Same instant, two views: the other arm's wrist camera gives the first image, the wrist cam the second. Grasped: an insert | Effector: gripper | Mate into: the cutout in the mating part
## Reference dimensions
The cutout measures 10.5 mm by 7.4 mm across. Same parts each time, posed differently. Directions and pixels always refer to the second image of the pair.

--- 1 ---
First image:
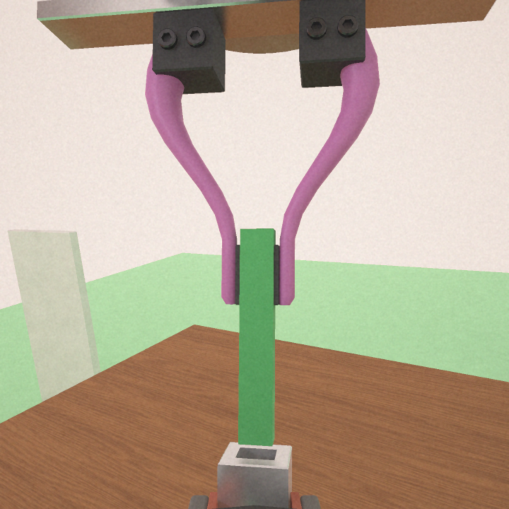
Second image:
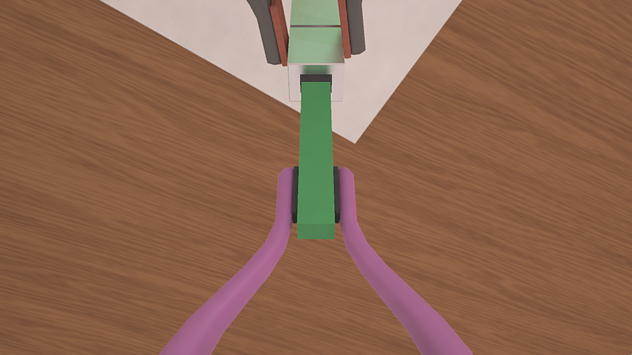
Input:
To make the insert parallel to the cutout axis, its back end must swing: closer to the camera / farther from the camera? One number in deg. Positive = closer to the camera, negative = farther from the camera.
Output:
0
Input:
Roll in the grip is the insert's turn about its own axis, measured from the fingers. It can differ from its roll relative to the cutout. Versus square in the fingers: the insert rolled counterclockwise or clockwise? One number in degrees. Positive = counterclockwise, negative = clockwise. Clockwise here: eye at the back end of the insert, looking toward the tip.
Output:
0
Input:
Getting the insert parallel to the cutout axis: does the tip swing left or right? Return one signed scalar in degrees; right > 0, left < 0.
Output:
0
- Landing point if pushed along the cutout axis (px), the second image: x=315, y=83

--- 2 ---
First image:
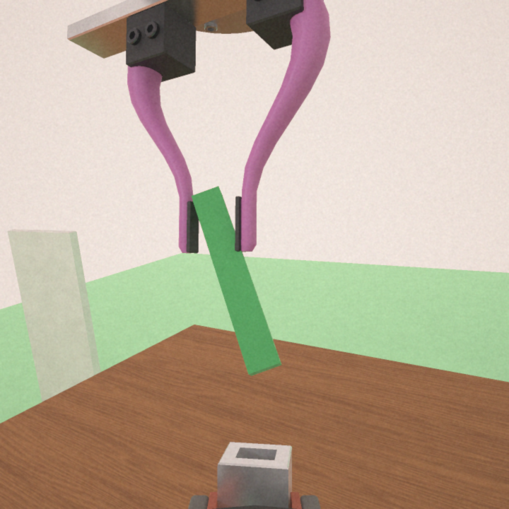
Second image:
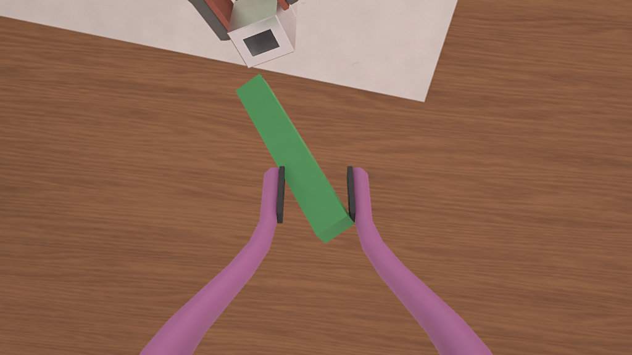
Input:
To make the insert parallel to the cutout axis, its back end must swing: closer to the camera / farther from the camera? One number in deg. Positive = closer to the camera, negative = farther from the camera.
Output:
1
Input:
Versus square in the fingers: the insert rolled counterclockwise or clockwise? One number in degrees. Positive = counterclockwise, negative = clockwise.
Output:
25
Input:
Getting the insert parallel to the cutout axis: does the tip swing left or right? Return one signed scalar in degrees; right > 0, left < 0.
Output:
26
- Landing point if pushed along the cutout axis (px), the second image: x=257, y=48

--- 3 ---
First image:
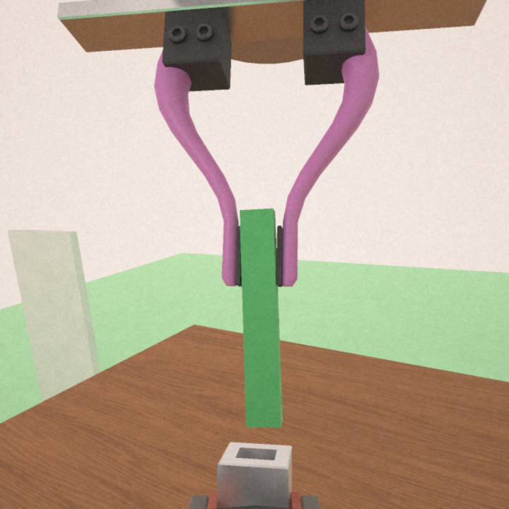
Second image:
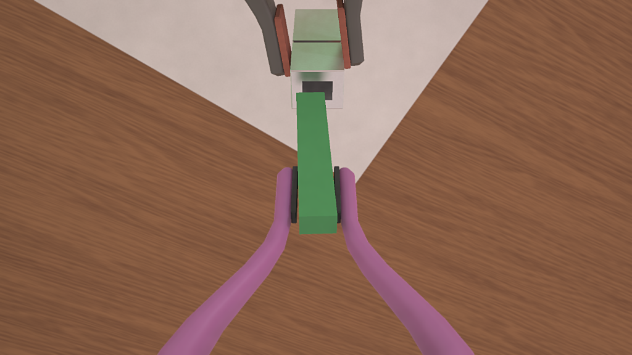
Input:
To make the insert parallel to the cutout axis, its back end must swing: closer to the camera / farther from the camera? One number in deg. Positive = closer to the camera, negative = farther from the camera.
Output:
1
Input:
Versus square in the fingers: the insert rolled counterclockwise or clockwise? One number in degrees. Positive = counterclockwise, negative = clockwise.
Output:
0
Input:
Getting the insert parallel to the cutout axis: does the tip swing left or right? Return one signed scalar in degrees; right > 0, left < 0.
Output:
2
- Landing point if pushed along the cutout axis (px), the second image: x=310, y=87
